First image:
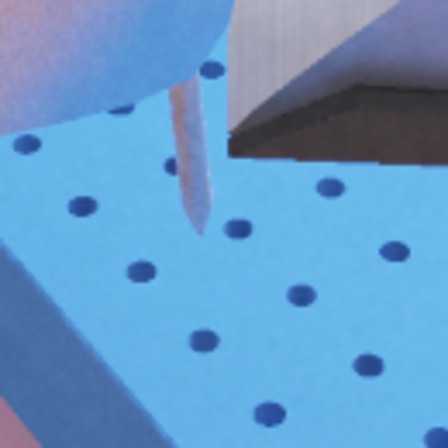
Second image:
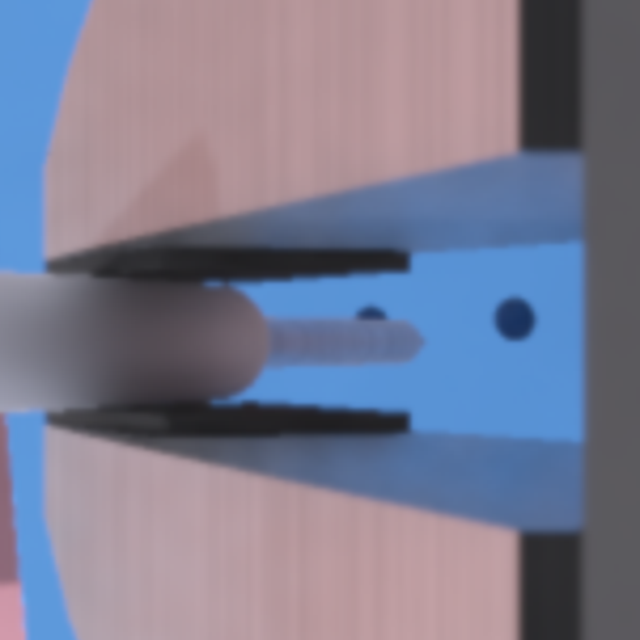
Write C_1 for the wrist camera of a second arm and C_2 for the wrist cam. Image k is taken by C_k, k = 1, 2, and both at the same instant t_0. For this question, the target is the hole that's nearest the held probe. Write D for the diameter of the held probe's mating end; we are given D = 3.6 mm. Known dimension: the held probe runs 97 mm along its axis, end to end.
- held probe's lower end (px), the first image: (200, 234)
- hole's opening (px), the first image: (203, 340)
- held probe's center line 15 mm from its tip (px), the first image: (191, 148)
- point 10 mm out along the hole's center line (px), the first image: (202, 283)
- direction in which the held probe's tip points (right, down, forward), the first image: [0.00, 0.58, 0.82]
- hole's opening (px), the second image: (514, 319)
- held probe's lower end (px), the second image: (423, 342)
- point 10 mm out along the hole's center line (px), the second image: (465, 326)
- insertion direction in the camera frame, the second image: [0.56, -0.08, 0.83]
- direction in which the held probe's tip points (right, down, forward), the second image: [0.47, 0.00, 0.88]
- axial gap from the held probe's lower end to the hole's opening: 17.2 mm
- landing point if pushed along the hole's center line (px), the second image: (511, 327)
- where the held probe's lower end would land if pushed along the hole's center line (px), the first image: (202, 336)

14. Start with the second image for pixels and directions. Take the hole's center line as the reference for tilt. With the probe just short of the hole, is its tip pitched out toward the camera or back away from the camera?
Back away from the camera

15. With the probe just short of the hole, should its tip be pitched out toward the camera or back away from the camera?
Out toward the camera

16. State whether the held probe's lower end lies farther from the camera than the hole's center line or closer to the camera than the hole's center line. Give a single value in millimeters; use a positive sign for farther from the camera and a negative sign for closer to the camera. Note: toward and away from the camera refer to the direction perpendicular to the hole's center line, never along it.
0.4

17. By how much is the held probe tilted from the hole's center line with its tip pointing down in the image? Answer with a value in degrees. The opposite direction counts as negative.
3

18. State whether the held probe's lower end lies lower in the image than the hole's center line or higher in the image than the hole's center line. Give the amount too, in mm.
0.7 mm lower

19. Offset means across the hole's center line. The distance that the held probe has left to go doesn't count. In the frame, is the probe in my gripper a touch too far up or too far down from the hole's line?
down

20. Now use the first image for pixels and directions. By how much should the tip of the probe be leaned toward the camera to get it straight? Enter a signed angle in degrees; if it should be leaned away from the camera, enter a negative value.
7°

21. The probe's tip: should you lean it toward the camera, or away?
toward

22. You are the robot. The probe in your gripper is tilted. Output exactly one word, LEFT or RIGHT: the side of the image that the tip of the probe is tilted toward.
RIGHT

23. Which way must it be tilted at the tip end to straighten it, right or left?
left
